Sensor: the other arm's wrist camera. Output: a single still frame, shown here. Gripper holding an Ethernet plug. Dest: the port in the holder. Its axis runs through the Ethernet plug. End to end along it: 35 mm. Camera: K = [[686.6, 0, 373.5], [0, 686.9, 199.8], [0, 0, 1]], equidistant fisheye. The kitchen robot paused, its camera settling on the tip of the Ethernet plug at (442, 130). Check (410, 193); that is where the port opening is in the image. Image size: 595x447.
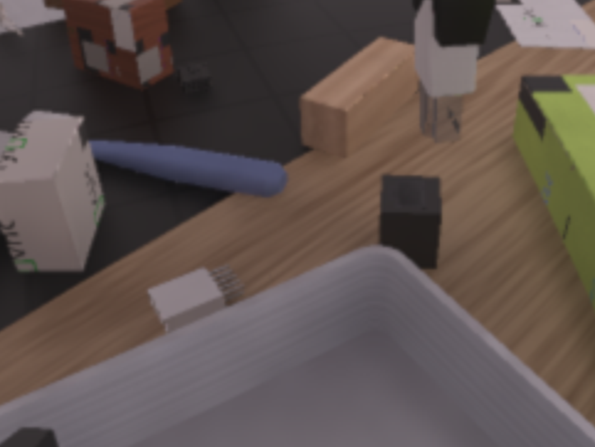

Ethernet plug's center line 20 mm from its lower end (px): (444, 62)
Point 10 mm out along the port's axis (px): (412, 166)
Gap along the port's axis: 29.9 mm
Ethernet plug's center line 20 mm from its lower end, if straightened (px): (447, 60)

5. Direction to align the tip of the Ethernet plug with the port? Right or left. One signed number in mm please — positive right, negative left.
-7.3

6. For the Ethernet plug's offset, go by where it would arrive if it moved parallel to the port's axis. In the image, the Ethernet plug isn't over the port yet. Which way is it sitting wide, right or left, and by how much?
Right, 7.3 mm

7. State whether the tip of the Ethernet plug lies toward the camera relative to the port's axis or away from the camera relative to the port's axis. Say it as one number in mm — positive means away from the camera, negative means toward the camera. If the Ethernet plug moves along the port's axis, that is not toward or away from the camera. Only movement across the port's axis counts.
-11.5
